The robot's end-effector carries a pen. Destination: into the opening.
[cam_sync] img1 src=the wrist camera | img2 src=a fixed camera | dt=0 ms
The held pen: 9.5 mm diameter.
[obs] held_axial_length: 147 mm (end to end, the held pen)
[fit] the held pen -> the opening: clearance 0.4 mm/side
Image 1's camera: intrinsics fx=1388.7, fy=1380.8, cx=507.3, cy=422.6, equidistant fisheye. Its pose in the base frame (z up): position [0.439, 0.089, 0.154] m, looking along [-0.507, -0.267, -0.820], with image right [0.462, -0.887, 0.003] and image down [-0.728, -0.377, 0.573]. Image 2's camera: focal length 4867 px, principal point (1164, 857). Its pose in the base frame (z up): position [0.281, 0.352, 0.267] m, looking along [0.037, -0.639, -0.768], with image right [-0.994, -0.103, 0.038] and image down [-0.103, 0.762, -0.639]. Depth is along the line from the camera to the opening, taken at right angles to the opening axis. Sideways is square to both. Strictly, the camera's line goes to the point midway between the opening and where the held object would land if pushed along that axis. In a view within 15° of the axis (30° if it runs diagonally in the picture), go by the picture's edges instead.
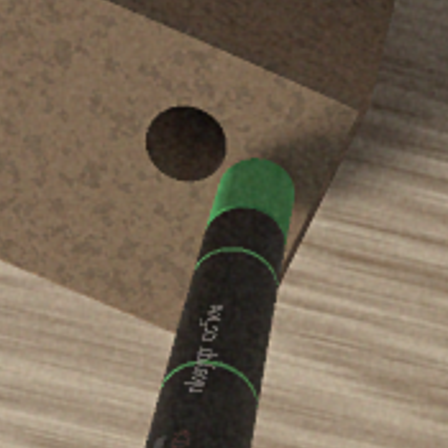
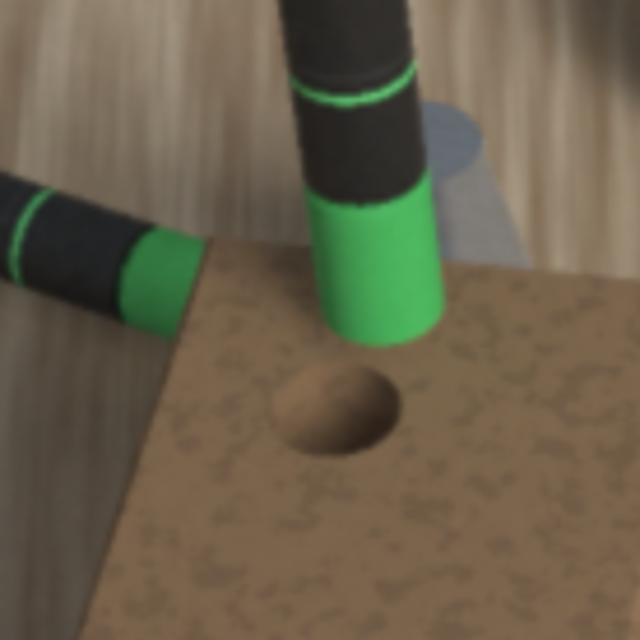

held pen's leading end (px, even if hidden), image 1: (257, 189)
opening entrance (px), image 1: (185, 144)
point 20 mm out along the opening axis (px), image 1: (150, 216)
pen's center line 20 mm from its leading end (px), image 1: (239, 266)
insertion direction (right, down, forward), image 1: [0.00, -0.57, 0.82]
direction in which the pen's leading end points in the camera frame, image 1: [-0.06, -0.57, 0.82]
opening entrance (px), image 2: (334, 409)
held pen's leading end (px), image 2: (384, 314)
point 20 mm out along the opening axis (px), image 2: (309, 216)
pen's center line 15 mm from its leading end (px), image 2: (364, 164)
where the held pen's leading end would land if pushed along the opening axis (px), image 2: (384, 317)
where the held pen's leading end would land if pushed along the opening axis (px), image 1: (257, 188)
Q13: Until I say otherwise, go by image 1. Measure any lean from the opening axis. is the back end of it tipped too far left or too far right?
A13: right
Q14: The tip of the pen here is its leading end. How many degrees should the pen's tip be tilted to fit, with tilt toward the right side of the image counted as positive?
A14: 3°
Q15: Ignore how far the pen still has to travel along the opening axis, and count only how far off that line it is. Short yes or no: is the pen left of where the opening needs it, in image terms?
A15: No
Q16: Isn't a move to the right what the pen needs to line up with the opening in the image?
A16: No
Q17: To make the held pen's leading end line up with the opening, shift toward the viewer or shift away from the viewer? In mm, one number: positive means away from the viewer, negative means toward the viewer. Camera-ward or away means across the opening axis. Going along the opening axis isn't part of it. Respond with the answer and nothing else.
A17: -1.9
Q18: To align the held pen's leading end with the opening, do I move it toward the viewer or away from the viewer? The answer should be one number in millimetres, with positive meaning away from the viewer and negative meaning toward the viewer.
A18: -1.9
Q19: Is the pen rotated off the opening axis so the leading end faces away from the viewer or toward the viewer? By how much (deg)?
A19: 1 deg away
